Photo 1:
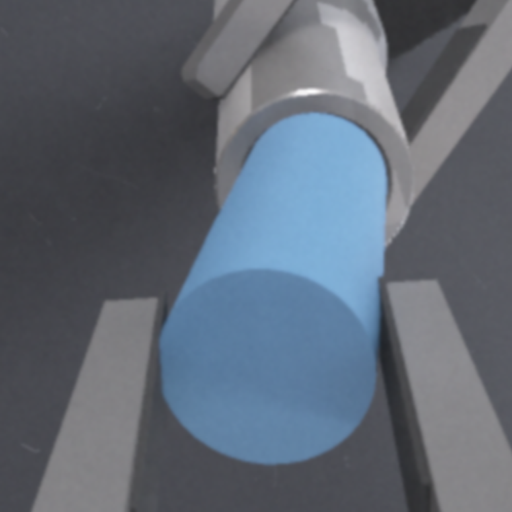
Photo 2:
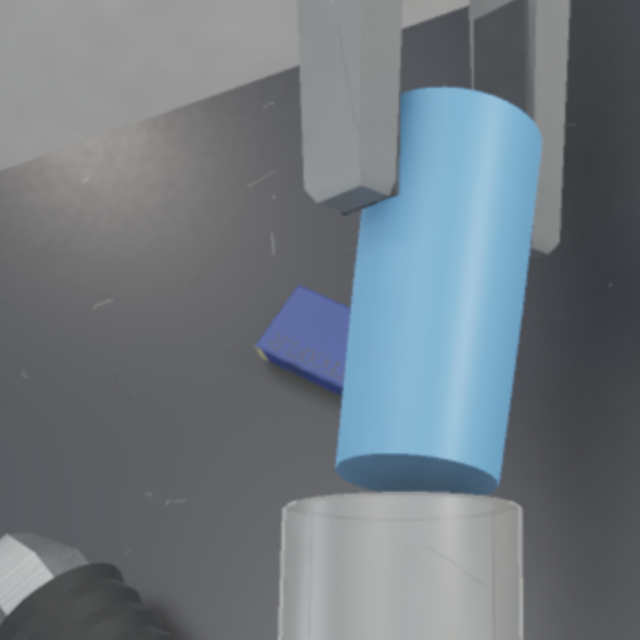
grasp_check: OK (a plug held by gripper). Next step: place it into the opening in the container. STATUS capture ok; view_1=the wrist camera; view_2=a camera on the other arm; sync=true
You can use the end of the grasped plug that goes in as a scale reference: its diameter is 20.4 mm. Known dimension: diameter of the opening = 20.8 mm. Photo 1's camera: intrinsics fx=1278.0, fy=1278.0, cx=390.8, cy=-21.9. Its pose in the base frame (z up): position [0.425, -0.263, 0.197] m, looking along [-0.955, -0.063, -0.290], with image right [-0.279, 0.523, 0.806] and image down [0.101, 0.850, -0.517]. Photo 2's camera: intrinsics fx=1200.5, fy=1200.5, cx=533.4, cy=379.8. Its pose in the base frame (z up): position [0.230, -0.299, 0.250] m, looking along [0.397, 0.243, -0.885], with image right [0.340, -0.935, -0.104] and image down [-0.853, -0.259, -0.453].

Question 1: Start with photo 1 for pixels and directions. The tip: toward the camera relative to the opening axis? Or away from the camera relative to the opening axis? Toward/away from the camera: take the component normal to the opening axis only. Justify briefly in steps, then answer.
Photo 1: tip at x=316, y=178, opening at x=315, y=185
Photo 2: tip at x=417, y=478, opening at x=403, y=507
Let g be the gap along the axis, d the offset away from photo 1's camera, and s the offset to the right in photo 1
s ≈ 0.2 mm
In photo 1 it looks -0.8 mm out along the axis: 0.4 g + 0.92 d = -0.8
In photo 2 it looks 3.3 mm out along the axis: 0.99 g - 0.08 d + 0.09 s = 3.3
Solving: g = 3.1 mm, d = -2.2 mm
So: Toward

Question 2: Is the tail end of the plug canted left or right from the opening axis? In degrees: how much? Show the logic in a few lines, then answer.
Tip at x=316, y=178
30 mm back along its center line: x=286, y=292
If it were straight, that would be at x=330, y=287
The difference has a component of 44.9 px left
At about 9.23 px/mm, that's 44.9 / 9.23 = 4.9 mm
Its tail end leans asin(4.9 / 30) = 9° that way, so its tip points right
So: Left, 9 deg
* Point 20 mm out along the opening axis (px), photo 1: x=324, y=252
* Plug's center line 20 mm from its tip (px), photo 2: x=436, y=316
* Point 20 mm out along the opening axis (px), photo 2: x=404, y=338
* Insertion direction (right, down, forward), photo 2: [0.02, 0.97, -0.23]
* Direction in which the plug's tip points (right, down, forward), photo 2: [-0.08, 0.93, -0.35]
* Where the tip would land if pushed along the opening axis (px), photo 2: x=417, y=506
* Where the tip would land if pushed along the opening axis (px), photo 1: x=315, y=169

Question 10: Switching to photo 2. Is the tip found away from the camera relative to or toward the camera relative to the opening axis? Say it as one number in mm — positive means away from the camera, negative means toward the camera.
-1.7

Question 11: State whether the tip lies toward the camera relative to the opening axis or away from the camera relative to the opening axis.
Toward
